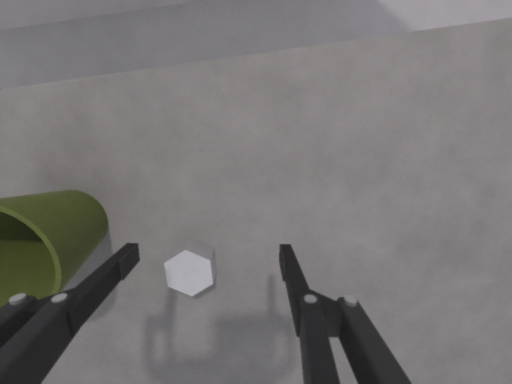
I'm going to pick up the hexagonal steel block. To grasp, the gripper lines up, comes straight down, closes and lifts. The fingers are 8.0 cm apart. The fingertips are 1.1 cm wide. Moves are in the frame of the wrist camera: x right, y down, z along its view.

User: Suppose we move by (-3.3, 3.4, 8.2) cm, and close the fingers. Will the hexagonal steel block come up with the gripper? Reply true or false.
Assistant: true

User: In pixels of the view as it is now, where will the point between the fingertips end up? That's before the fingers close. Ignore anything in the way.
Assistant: (189, 269)

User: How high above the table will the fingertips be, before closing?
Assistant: 1.9 cm
